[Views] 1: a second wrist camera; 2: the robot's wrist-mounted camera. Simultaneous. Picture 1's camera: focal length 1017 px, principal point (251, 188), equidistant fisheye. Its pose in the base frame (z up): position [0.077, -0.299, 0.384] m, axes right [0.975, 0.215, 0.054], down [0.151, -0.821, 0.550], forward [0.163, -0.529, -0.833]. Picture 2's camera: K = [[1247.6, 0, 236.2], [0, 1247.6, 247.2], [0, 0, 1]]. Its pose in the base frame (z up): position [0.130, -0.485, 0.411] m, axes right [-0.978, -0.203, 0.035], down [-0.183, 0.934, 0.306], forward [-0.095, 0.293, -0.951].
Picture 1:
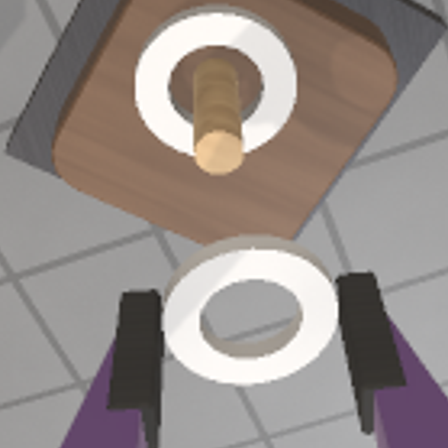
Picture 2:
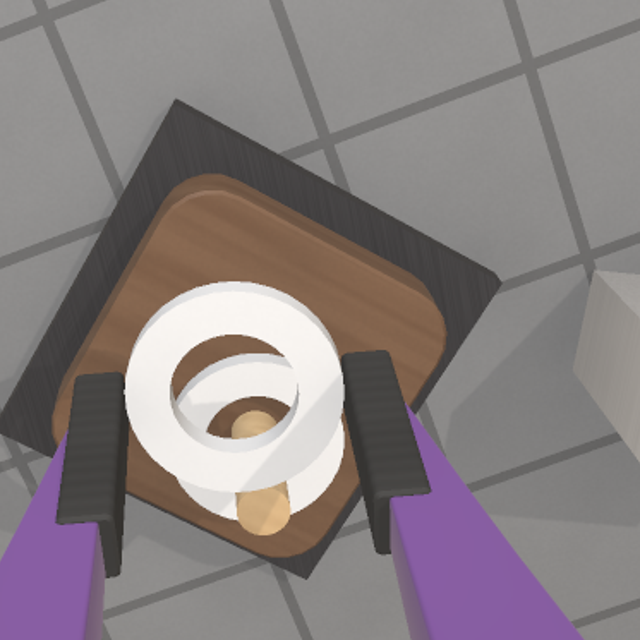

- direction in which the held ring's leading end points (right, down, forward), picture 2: [0.02, -0.31, 0.95]
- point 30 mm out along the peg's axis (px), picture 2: (275, 622)
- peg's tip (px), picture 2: (263, 511)
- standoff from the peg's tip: 8.9 mm

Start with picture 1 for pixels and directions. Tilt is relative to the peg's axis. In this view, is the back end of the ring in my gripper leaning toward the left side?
No

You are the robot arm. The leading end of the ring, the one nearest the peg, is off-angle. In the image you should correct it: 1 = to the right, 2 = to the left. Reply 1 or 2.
1
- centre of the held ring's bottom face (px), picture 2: (234, 381)
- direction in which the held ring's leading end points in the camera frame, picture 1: [-0.10, -0.55, 0.83]
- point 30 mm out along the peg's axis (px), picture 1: (224, 259)

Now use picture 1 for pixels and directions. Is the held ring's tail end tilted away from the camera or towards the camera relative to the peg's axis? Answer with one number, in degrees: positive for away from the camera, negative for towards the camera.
0.0
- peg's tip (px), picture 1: (219, 153)
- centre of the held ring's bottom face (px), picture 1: (248, 304)

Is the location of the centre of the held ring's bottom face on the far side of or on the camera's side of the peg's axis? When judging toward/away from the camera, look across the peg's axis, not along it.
far side

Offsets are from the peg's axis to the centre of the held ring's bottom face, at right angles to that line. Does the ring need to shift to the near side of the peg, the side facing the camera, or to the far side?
near
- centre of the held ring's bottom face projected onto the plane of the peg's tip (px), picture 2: (232, 358)
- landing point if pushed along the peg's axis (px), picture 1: (246, 274)
